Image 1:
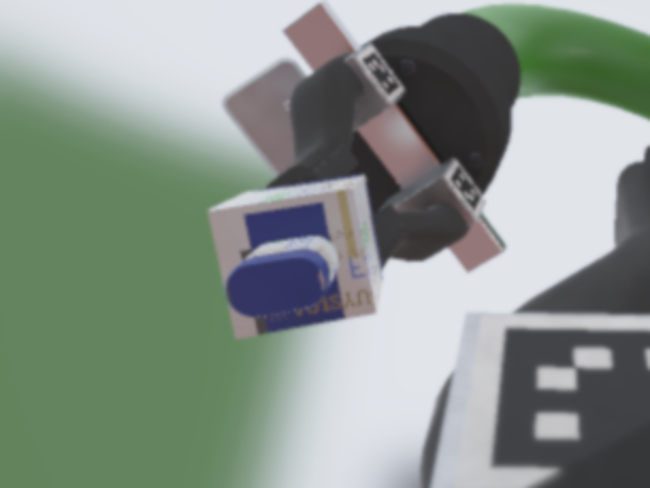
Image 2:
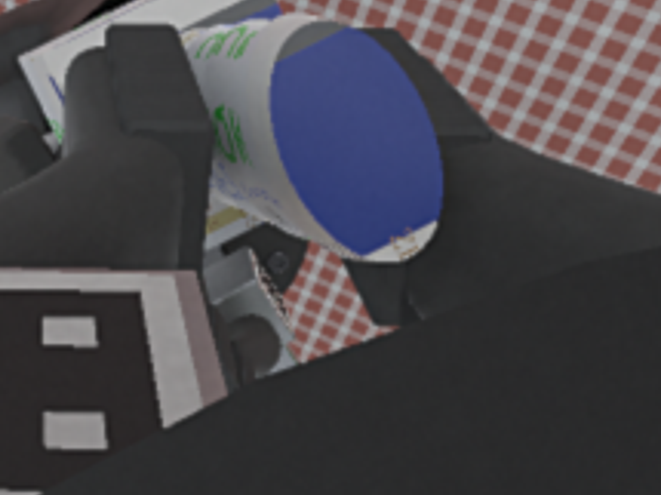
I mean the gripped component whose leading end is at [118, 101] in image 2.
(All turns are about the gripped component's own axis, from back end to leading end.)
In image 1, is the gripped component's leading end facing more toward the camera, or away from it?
Toward
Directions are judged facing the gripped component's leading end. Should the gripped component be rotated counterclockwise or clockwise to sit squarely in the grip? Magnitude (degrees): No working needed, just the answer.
Counterclockwise, 27 deg
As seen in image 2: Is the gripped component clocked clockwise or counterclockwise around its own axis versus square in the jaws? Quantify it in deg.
Counterclockwise, 27 deg
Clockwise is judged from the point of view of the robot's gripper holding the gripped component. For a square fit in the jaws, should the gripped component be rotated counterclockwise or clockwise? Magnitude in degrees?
Clockwise, 27 deg
